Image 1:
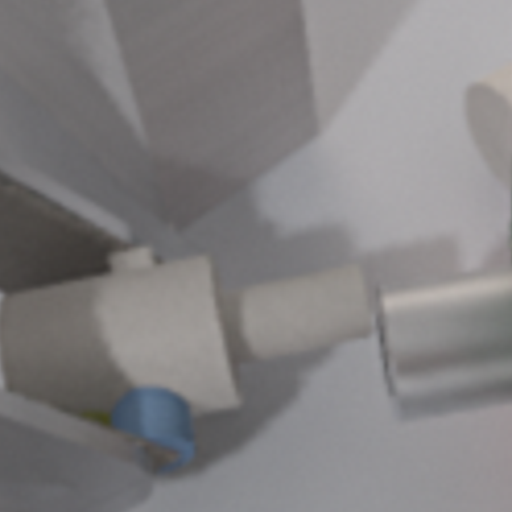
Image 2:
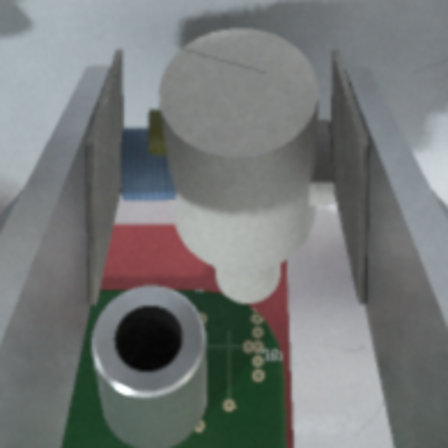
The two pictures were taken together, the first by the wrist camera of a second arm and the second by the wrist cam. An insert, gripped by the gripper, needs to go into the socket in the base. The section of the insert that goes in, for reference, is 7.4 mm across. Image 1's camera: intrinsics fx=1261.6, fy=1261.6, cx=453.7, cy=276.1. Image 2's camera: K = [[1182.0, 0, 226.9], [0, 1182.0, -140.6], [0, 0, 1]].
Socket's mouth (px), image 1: [384, 355]
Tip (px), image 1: [366, 299]
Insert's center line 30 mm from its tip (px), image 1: [64, 363]
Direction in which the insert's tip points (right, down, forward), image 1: [0.97, -0.20, 0.10]
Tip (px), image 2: [248, 274]
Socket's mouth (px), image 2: [148, 338]
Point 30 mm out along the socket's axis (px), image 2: [133, 192]
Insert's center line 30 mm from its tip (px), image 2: [239, 116]
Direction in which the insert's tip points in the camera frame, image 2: [0.04, 0.75, 0.66]
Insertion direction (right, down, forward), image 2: [0.00, 0.73, 0.68]
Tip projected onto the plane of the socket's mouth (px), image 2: [247, 275]
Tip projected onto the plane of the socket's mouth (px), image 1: [369, 299]
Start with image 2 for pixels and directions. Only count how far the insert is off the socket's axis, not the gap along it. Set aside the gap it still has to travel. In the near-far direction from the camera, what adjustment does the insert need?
Move it nearer the camera.
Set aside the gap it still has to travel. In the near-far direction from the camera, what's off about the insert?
It's too far from the camera.
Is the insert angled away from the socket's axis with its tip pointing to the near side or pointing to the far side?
Near side
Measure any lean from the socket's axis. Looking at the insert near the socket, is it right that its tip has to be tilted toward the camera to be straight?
No
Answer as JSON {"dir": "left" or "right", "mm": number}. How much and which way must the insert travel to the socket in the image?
{"dir": "left", "mm": 11}
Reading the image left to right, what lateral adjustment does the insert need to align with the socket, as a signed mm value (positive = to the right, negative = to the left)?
-11 mm
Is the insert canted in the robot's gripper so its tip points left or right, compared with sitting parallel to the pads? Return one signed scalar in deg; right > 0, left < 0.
+2.2
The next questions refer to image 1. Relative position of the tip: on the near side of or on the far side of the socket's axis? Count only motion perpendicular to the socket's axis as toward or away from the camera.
Far side
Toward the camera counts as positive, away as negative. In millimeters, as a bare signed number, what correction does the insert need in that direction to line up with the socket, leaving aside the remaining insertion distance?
12
